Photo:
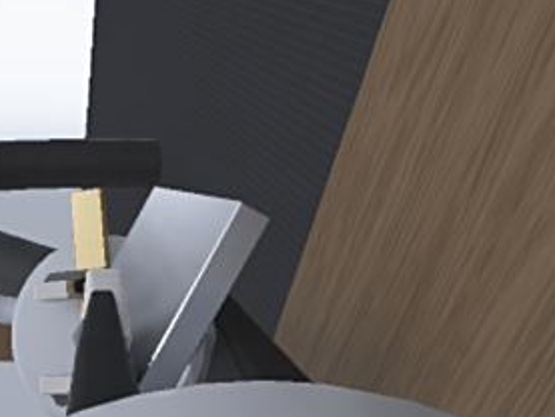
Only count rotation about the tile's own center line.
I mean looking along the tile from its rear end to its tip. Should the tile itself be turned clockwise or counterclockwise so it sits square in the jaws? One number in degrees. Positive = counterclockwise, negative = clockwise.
28
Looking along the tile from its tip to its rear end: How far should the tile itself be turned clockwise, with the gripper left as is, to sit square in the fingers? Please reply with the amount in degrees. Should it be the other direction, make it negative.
28
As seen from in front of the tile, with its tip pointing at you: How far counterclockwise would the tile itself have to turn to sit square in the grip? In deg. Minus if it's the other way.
-28
